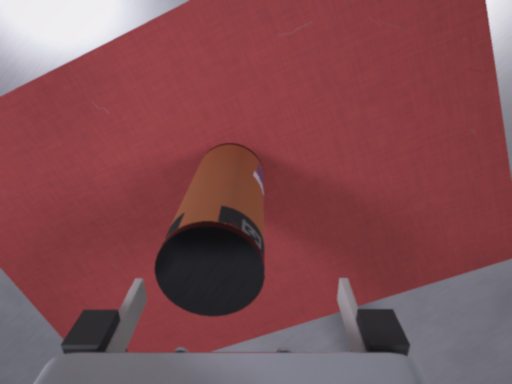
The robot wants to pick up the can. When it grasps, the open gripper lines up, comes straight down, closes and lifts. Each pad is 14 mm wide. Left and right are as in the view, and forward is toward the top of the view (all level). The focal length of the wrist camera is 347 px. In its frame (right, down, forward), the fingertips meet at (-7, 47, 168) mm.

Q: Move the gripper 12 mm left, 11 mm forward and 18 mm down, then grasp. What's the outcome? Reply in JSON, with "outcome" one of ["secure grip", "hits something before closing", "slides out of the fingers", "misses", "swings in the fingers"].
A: {"outcome": "secure grip"}
